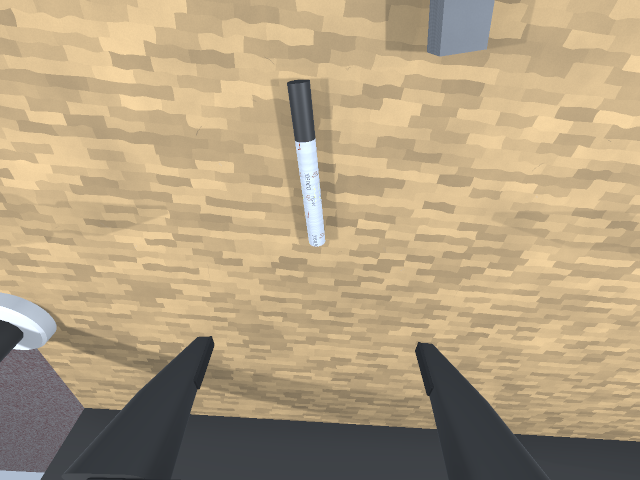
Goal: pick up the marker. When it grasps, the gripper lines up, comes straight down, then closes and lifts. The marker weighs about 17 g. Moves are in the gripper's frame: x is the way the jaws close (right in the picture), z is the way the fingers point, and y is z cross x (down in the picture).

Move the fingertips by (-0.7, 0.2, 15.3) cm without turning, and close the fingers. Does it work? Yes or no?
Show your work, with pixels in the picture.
Open fingertips: (258, 191) and (365, 195)
Their height above the table: 0.5 cm
Way in: clear.
The fingers overlap it by 1.1 cm from their tips.
Width at the pads: 1.6 cm
Once gripped, the pads press on it about 5° from head-on.
Weight: about 17 g
Center of mass: (309, 174), 2.0 cm horizontally from the middle of where it's gripped
The pads can hold that.
Answer: Yes
